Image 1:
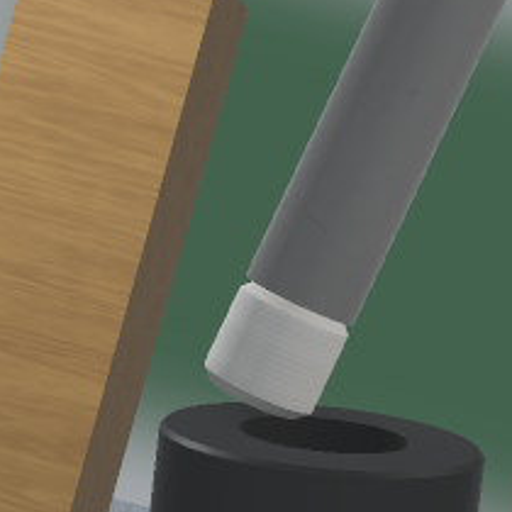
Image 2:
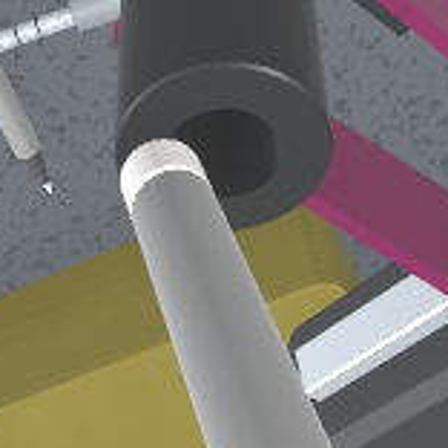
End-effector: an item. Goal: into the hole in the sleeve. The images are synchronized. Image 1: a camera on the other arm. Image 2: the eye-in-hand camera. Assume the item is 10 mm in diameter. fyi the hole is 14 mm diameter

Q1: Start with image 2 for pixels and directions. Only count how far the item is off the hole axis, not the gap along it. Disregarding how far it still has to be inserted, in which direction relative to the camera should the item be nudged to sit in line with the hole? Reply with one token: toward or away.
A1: toward
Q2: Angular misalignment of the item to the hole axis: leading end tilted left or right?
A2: left
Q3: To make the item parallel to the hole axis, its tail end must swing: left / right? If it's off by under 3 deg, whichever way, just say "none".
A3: left
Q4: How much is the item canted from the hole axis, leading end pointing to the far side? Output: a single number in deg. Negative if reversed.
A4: 15.3
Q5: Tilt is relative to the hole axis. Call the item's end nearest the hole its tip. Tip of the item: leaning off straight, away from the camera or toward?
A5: Away
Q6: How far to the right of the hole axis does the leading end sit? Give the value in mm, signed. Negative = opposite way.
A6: -8
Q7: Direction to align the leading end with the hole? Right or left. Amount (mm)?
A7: 8 mm right
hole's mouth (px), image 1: [324, 434]
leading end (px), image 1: [253, 398]
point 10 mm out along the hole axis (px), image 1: [338, 312]
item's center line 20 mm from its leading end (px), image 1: [355, 183]
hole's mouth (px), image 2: [223, 154]
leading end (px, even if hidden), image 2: [159, 174]
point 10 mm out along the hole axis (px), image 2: [225, 212]
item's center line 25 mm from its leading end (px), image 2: [201, 279]
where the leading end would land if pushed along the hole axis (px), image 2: [159, 166]
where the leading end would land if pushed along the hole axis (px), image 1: [251, 415]
